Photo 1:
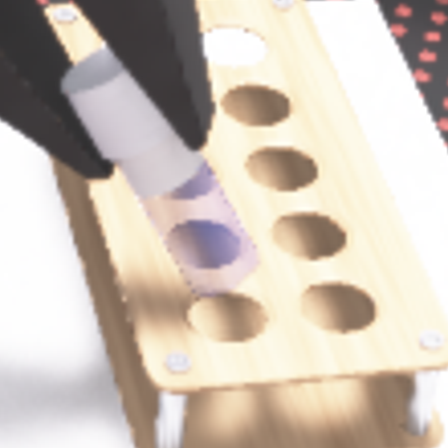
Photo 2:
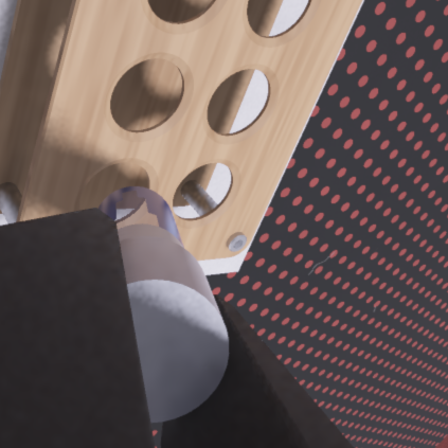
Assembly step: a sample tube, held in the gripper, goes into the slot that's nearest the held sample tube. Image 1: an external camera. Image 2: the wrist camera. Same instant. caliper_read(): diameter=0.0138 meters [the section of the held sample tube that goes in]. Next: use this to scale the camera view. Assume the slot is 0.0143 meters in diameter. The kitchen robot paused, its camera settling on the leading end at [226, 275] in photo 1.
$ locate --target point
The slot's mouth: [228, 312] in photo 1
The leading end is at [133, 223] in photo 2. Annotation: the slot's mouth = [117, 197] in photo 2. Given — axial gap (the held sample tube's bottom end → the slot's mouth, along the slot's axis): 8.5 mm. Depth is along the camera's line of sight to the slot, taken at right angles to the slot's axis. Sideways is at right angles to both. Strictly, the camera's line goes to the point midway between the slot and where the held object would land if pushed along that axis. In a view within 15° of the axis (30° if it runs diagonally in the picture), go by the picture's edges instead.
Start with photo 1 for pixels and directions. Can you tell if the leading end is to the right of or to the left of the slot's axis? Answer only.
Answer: left
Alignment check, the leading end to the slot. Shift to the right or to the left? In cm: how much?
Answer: right, 0.11 cm
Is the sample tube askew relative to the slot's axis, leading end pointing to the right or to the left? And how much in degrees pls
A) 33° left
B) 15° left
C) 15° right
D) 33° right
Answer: D
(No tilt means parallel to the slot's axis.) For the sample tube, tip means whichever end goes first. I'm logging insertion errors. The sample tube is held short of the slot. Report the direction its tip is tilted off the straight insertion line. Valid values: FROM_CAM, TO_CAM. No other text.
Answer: TO_CAM
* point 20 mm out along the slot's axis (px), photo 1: [239, 227]
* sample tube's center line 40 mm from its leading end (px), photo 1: [122, 94]
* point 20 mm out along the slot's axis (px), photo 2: [169, 267]
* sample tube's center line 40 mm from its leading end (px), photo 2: [148, 325]
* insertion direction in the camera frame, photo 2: [-0.47, -0.55, 0.69]
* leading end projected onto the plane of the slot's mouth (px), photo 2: [113, 195]
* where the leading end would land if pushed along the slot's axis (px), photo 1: [222, 311]
